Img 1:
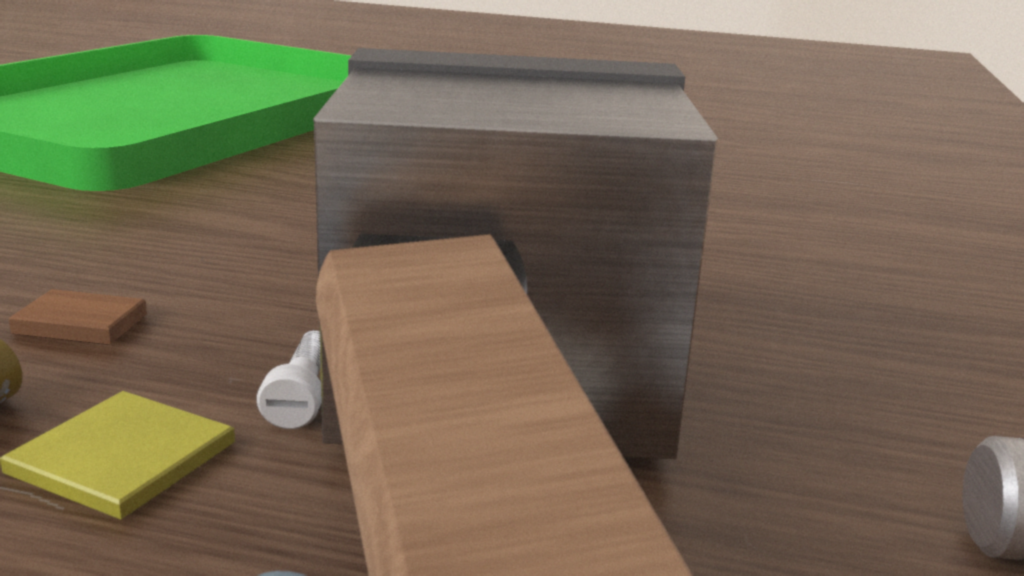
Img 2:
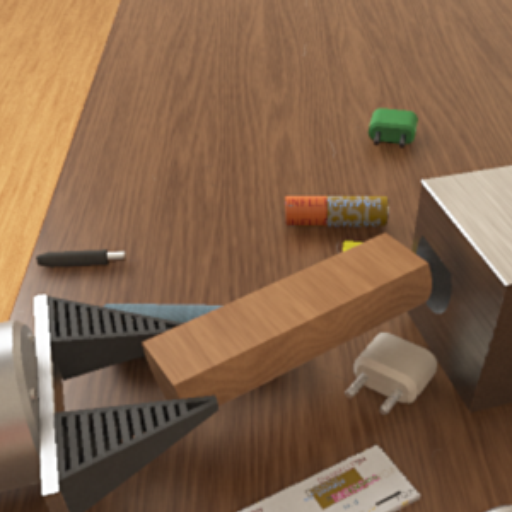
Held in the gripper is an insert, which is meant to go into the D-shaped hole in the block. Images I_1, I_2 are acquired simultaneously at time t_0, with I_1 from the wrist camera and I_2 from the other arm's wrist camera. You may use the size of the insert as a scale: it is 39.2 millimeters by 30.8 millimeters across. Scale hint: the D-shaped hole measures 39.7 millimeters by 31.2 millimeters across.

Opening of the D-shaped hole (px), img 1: (435, 286)
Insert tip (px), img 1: (413, 292)
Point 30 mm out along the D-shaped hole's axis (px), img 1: (423, 346)
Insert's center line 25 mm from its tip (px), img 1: (437, 354)
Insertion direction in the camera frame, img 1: [0.01, -0.38, 0.92]
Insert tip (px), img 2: (405, 267)
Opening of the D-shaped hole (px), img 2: (432, 273)
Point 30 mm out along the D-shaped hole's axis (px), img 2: (375, 284)
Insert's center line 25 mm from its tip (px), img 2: (363, 287)
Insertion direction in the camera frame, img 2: [0.95, -0.22, 0.20]
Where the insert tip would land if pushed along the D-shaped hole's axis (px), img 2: (431, 262)
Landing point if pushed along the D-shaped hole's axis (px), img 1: (419, 268)
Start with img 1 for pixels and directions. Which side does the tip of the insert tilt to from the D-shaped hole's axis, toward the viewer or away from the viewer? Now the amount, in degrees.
1° toward
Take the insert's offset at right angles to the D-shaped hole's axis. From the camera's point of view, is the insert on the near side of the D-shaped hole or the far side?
The near side.
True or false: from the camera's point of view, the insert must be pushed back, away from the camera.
True
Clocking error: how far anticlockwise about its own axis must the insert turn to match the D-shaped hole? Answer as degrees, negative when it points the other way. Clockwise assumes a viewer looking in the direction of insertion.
-3
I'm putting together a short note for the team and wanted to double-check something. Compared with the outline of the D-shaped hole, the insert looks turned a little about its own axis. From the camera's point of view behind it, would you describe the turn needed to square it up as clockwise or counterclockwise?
Clockwise
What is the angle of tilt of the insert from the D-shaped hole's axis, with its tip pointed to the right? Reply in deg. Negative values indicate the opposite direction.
-16
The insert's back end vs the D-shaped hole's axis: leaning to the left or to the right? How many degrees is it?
16° right
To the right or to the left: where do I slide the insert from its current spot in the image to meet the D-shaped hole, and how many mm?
To the right, 4.3 mm
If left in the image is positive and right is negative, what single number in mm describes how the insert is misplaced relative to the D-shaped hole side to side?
+4.3 mm
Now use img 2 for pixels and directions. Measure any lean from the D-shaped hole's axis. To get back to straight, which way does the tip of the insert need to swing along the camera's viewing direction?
Toward the camera
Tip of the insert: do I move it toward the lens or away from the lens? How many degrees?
Toward the lens, 9°
